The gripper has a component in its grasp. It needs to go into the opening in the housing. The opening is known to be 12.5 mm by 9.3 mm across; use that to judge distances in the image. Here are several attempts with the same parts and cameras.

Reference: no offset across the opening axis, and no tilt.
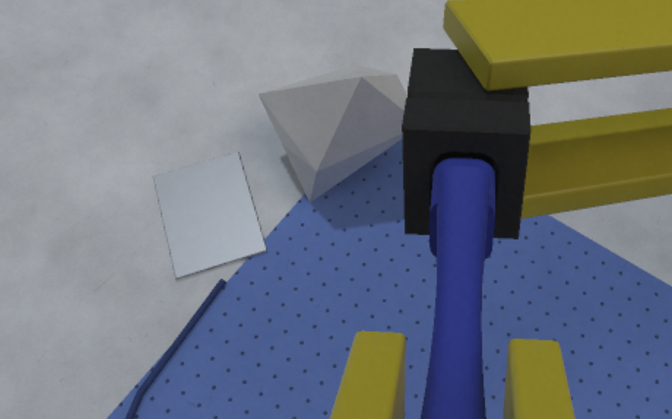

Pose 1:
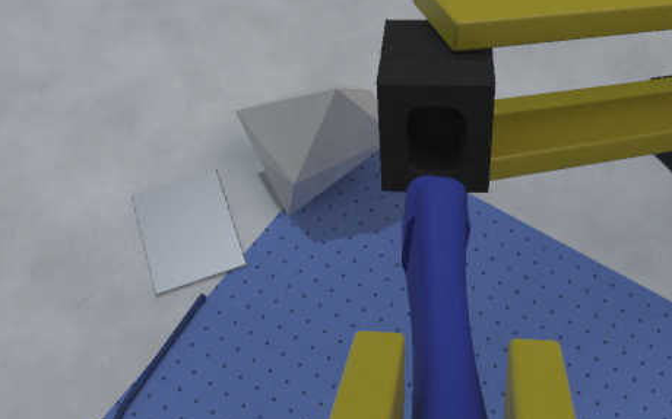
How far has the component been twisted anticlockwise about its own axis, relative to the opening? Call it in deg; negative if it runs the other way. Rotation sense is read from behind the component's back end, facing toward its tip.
-7.7

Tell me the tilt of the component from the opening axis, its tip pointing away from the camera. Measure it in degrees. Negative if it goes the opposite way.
2.8

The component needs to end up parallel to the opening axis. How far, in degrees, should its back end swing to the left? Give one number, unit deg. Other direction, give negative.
2.5

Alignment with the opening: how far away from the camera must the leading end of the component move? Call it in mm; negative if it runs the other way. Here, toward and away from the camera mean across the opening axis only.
-4
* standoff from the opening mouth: 12 mm

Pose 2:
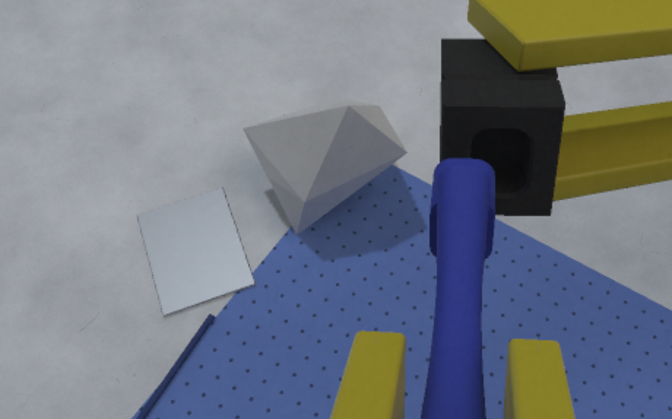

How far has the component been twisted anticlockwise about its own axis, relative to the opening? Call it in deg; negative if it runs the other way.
0.0

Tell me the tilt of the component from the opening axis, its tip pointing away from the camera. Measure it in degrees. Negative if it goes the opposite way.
-3.2

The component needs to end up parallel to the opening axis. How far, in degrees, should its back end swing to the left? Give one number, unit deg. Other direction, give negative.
-3.7
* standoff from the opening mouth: 6 mm

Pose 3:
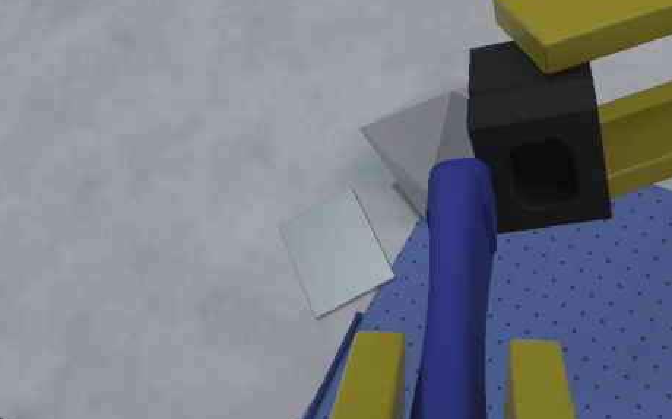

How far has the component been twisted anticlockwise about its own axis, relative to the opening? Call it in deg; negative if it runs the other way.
-3.1

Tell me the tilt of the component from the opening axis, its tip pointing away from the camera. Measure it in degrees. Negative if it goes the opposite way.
0.0

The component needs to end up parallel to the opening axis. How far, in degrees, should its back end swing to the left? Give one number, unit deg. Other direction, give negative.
0.0

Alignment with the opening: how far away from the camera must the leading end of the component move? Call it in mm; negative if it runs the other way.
-2
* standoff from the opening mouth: 0 mm

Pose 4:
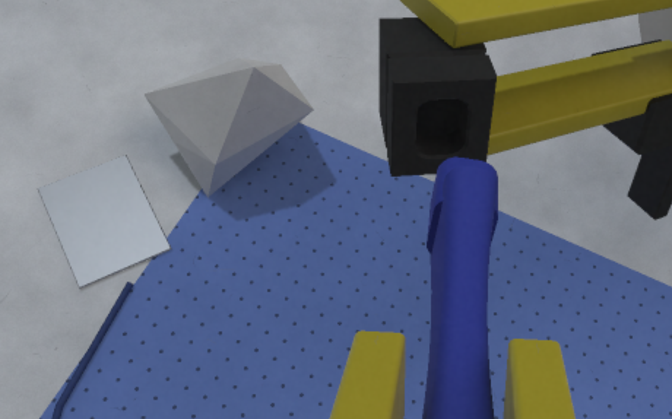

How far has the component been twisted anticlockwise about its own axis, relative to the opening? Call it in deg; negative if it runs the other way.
-5.9

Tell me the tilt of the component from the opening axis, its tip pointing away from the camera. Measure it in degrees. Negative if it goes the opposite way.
3.5

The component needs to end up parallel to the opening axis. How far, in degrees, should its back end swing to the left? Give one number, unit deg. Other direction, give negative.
-11.8

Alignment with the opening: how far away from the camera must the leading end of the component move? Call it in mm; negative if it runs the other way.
8
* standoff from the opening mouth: 25 mm
